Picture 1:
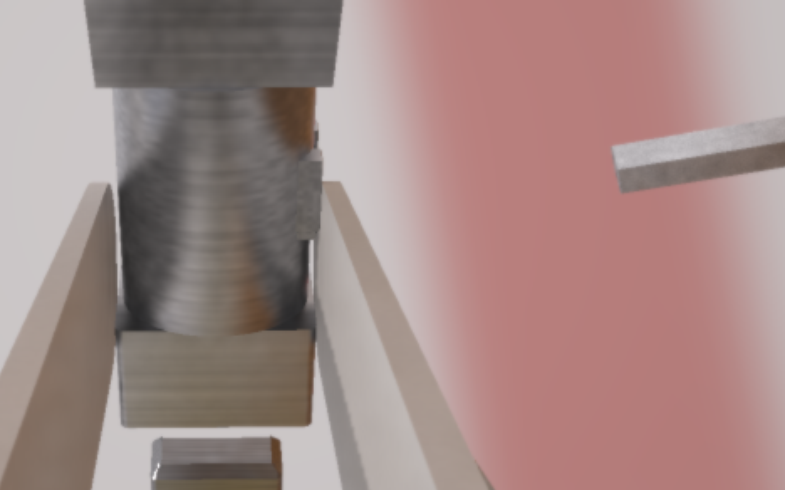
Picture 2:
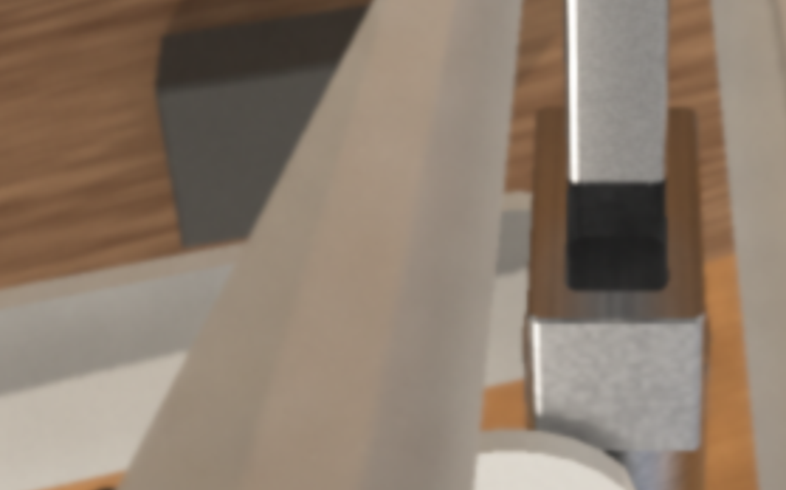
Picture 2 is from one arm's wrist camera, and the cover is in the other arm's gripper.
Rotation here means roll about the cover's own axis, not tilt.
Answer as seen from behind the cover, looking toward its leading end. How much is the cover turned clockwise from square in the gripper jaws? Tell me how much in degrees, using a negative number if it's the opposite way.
0
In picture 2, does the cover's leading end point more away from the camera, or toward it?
toward
